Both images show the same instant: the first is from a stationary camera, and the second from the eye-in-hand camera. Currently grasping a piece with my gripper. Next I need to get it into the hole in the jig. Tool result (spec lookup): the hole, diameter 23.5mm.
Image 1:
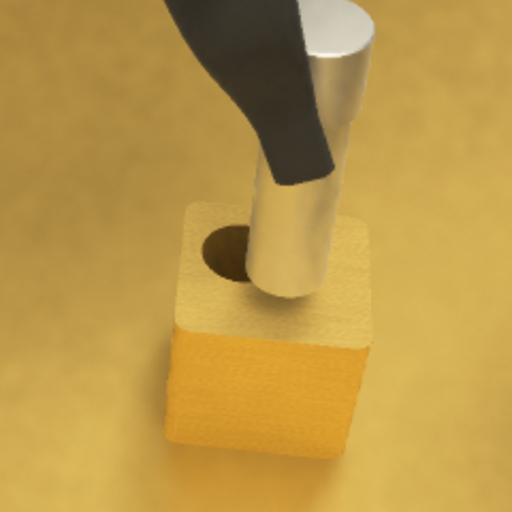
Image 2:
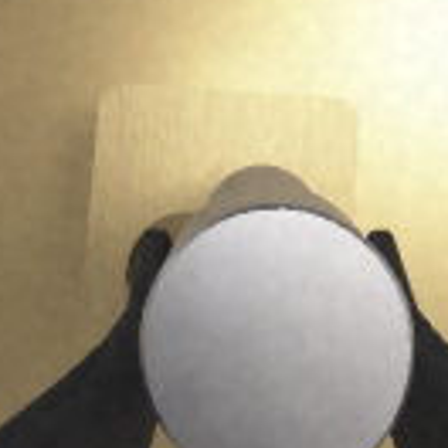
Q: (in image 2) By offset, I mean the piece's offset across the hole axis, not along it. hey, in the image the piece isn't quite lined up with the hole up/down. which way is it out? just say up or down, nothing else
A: up
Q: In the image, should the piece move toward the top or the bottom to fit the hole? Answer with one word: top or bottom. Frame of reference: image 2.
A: bottom
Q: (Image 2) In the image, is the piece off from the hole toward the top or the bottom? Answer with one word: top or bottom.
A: top
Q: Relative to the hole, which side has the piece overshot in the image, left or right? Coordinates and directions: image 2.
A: Right
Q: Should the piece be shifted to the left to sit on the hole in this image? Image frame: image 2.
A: Yes
